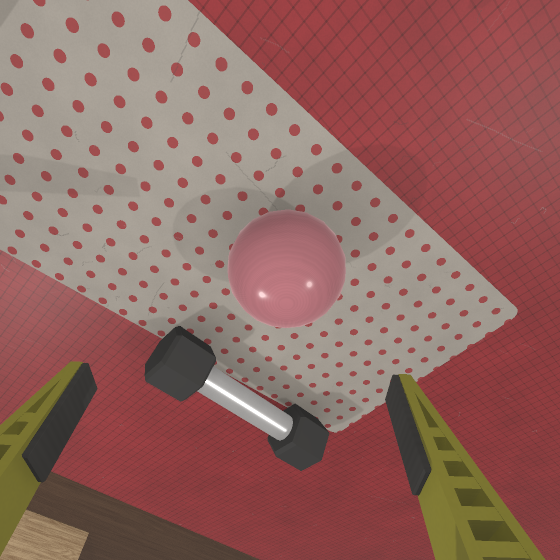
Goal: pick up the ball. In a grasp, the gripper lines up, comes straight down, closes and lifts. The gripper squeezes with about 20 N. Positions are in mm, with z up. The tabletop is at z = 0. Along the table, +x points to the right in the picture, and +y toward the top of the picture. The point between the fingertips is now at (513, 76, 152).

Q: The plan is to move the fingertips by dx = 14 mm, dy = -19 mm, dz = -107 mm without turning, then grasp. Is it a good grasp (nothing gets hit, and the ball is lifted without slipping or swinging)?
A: Yes.
